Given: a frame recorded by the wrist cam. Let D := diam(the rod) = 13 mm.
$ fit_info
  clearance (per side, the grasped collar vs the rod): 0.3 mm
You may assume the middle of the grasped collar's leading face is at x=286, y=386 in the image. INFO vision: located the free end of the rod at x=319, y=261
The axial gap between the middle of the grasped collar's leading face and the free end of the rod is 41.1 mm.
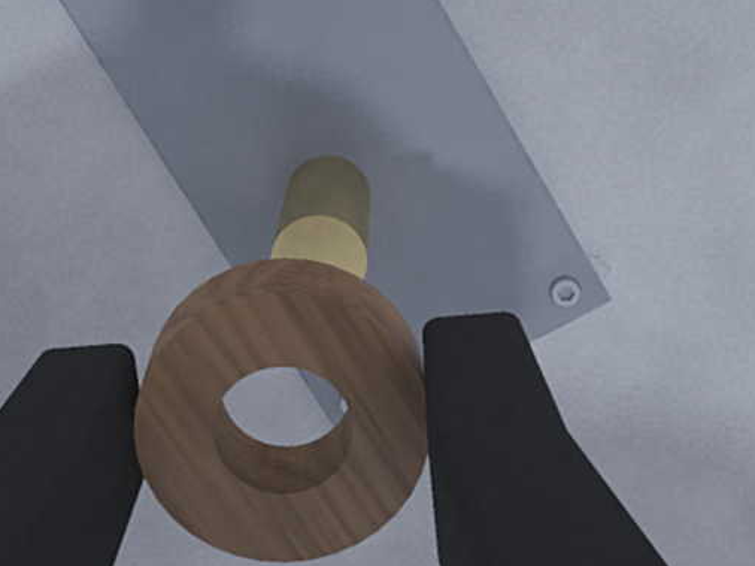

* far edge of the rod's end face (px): x=312, y=305
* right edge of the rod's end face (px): x=366, y=268
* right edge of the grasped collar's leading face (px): x=422, y=404
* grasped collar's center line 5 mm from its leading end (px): x=284, y=410
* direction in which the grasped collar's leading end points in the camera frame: [-0.03, -0.23, 0.97]
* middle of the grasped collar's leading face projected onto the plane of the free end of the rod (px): x=311, y=239
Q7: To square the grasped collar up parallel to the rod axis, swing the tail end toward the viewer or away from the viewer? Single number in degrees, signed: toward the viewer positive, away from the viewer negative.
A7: -1
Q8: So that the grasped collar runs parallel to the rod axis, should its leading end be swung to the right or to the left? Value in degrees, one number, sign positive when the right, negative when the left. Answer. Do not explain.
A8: +2
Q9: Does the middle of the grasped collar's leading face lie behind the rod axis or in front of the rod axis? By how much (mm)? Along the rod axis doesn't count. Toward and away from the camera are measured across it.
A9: in front, 2.8 mm
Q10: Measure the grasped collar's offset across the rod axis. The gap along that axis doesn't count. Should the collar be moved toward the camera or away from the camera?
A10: away from the camera
